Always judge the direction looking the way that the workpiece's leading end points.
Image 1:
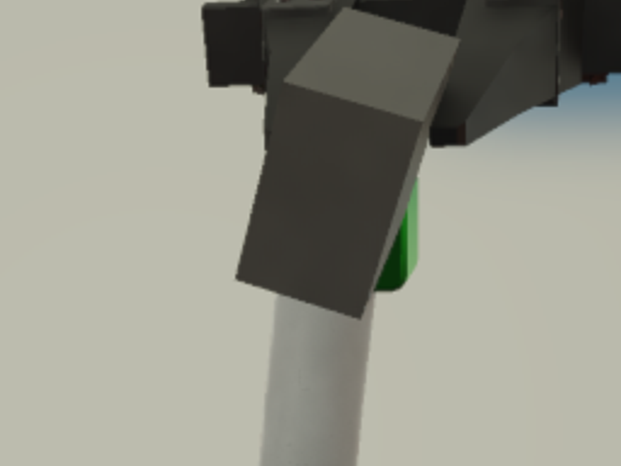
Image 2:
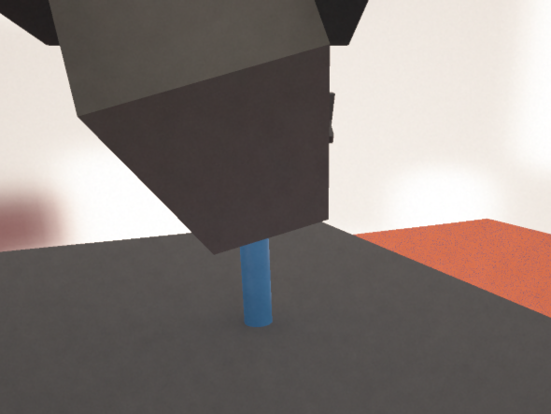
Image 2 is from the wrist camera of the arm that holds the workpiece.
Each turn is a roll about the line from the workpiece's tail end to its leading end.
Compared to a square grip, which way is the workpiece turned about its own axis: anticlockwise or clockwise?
Anticlockwise
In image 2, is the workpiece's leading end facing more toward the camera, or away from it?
Away
